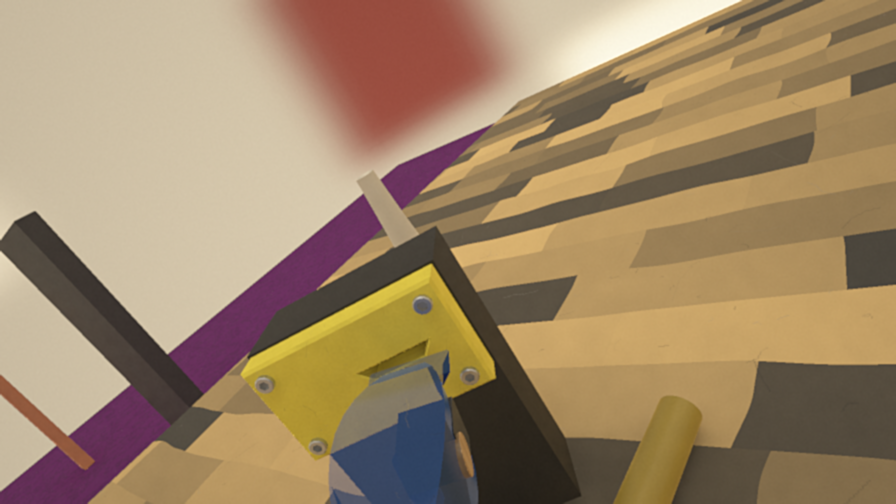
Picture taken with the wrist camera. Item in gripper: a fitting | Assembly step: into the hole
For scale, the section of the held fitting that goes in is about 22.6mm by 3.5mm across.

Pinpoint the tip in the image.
(411, 366)
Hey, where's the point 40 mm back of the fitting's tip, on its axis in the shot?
(405, 478)
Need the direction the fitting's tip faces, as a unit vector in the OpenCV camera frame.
[-0.04, -0.37, 0.93]
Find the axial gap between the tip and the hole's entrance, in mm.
5.4 mm
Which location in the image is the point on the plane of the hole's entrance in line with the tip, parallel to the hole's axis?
(412, 355)
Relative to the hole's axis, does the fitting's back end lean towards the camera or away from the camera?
Towards
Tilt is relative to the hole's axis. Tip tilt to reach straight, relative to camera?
2° toward the camera.
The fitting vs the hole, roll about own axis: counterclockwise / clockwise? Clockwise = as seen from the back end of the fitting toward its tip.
Clockwise
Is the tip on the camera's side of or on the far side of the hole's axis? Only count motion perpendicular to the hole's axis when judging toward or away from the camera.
Camera's side
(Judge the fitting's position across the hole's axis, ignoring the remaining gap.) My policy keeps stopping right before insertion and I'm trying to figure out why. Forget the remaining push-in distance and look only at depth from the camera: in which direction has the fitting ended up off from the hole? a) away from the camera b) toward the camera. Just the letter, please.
b
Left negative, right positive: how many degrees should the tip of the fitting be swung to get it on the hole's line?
2°
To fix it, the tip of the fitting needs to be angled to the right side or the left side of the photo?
It needs to be angled to the right side.
